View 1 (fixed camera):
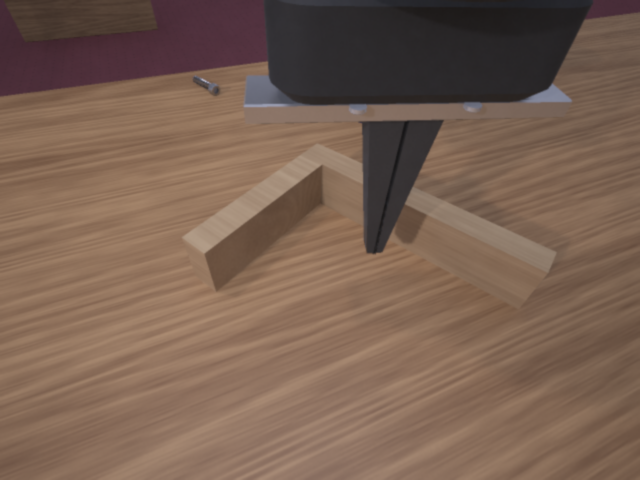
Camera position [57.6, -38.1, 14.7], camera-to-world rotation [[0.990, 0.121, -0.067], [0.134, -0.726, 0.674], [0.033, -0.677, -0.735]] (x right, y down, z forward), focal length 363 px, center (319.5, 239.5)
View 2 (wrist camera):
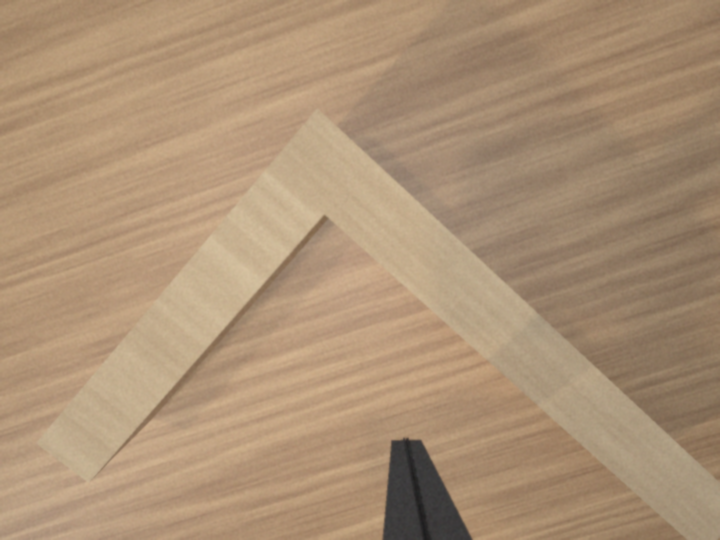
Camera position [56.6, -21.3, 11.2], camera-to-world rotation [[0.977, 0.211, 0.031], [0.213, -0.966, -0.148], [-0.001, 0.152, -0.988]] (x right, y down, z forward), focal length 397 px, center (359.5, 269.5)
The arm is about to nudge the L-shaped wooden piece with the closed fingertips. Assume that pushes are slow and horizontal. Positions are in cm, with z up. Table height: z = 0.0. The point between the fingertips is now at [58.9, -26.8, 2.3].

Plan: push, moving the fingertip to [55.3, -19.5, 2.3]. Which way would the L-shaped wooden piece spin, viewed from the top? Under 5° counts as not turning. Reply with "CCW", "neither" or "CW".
CW

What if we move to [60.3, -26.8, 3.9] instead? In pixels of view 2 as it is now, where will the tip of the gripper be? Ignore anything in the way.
[483, 514]

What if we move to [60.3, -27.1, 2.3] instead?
[457, 474]

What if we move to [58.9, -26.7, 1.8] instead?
[403, 436]

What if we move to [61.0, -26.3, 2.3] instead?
[493, 450]
